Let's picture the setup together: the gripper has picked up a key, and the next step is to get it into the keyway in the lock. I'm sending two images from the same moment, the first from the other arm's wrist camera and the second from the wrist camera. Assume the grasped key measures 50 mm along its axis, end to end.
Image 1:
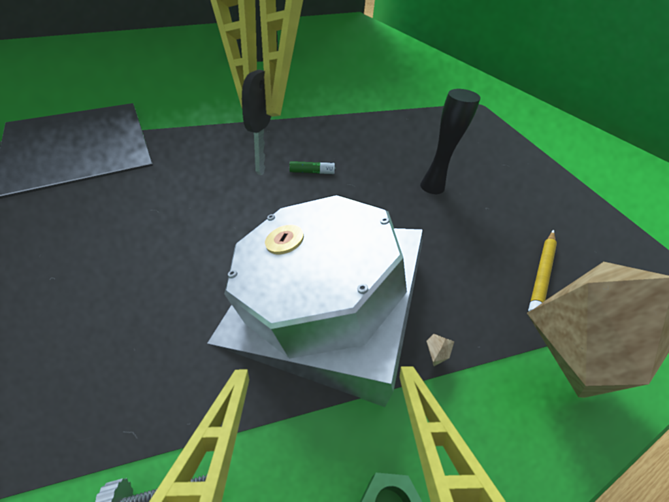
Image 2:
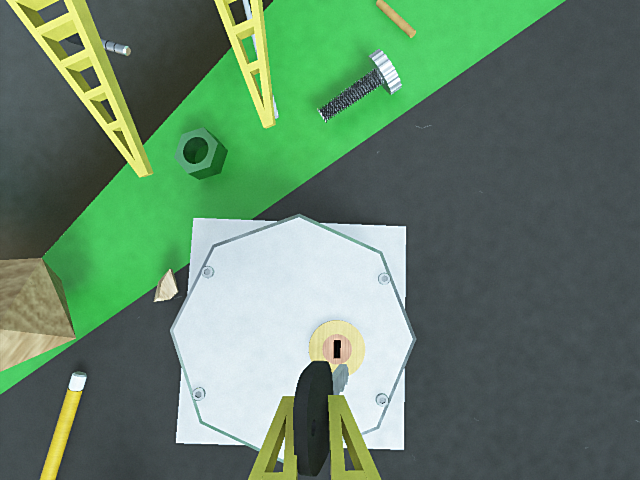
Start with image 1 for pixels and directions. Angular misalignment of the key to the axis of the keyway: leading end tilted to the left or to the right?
left

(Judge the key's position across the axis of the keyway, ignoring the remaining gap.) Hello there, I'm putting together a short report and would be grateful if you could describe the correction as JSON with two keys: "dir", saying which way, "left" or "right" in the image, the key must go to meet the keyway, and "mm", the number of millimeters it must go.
{"dir": "left", "mm": 2}

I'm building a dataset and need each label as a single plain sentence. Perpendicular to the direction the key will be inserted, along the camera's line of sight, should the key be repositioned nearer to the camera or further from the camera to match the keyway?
It should be repositioned nearer to the camera.

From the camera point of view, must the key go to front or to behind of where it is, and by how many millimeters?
To front, 2 mm
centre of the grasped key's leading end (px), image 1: (260, 173)
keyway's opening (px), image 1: (283, 237)
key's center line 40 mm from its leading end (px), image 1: (258, 94)
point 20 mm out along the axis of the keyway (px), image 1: (272, 211)
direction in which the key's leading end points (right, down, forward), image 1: [-0.10, 0.76, 0.64]
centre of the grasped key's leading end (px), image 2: (345, 371)
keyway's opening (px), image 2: (337, 349)
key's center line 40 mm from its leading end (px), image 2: (312, 419)
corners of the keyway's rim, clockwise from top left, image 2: (333, 340), (340, 340), (340, 358), (333, 358)
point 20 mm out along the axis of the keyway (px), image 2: (340, 354)
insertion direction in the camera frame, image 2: [-0.03, 0.14, 0.99]
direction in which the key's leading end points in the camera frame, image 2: [0.26, -0.01, 0.96]
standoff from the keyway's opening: 44 mm
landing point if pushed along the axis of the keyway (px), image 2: (336, 356)
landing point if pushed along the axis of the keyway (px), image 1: (285, 234)
